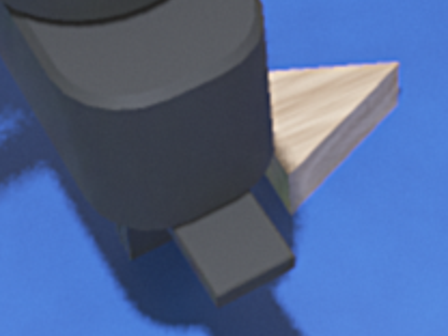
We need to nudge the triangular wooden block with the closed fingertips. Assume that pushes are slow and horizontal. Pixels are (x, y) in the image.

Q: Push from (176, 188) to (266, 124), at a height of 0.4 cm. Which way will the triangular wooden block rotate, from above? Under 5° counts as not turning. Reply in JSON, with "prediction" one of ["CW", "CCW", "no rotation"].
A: {"prediction": "CW"}
